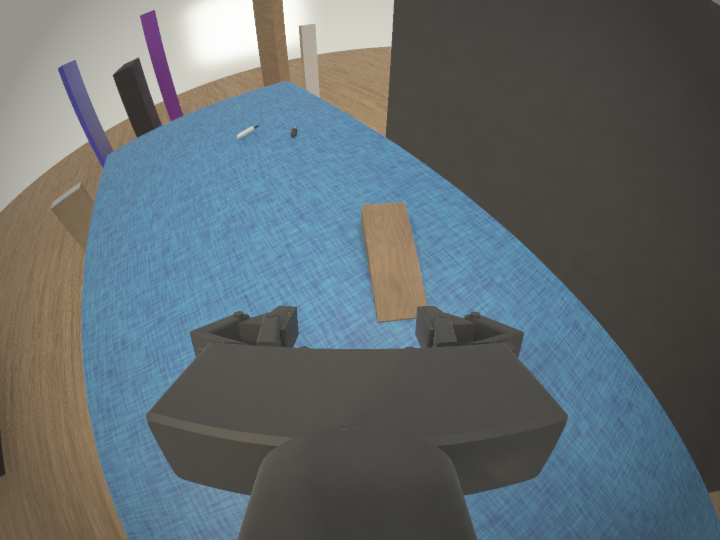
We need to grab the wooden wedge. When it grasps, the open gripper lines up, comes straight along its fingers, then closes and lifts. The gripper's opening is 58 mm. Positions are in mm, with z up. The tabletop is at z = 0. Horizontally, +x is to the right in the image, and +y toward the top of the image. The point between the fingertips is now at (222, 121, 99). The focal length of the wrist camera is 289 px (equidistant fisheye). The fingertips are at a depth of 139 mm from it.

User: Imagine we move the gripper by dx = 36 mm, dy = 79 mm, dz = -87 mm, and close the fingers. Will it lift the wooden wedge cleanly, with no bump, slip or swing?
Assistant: Yes

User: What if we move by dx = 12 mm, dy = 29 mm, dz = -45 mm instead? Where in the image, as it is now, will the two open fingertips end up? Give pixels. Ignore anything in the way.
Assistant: (332, 310) and (418, 310)

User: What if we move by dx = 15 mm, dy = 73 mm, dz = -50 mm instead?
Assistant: (338, 263) and (413, 263)

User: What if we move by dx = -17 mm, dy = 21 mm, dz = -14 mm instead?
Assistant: (277, 297) and (378, 298)

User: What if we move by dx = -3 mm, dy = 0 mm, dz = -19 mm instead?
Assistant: (299, 334) and (405, 335)

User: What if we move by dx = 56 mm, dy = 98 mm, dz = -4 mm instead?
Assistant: (395, 196) and (472, 199)

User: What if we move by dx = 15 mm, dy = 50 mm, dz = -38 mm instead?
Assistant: (336, 280) and (419, 280)

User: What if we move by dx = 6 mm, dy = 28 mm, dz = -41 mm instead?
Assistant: (322, 310) and (410, 309)

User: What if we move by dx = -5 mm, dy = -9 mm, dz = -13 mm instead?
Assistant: (290, 345) and (402, 346)
